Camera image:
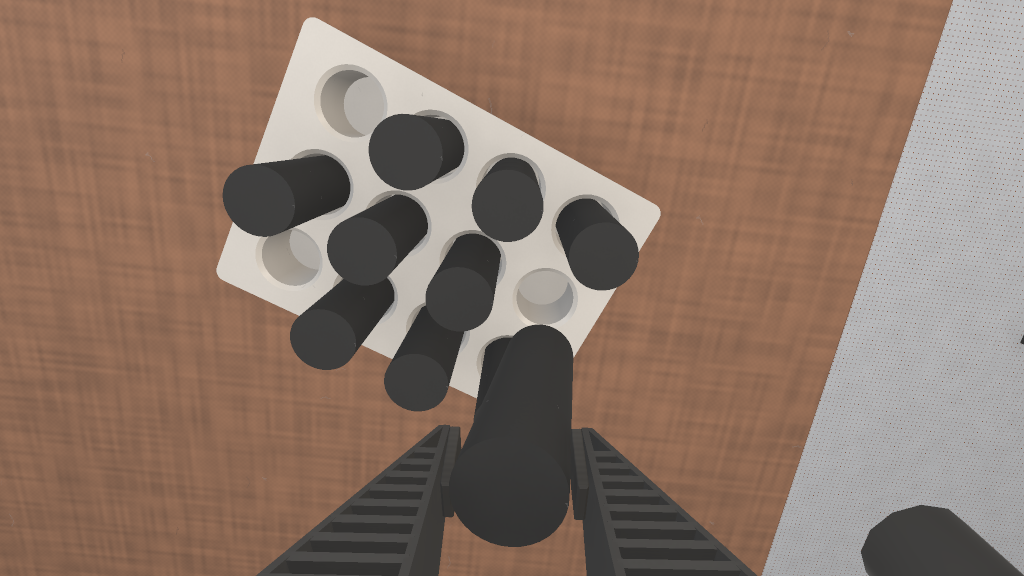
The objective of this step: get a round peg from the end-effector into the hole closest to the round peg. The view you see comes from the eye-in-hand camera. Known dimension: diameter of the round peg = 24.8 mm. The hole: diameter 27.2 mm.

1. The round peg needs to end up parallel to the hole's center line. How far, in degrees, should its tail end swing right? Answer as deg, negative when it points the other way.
+6
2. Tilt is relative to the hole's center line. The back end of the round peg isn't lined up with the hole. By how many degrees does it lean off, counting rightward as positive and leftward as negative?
-6°
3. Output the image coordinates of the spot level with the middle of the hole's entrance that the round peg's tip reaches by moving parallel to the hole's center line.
[535, 304]
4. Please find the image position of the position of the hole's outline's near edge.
[542, 272]
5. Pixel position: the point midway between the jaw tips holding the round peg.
[515, 443]
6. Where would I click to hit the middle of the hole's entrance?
[545, 299]
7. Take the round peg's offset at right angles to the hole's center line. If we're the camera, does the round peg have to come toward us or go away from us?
toward us
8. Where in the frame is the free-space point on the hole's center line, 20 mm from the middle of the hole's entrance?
[547, 314]
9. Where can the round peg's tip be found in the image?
[539, 357]
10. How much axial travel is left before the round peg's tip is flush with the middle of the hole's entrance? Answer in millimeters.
57.7 mm
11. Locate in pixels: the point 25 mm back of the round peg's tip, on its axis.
[533, 382]
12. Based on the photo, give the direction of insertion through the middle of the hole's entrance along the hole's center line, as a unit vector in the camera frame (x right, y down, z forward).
[0.01, -0.30, 0.95]
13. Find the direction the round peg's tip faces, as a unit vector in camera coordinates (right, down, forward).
[0.12, -0.20, 0.97]
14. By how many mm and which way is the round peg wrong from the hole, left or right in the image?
4.9 mm left
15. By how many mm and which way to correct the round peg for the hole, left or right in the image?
4.9 mm right
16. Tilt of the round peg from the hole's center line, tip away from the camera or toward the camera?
away
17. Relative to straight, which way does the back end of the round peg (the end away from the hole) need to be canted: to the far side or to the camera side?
Far side
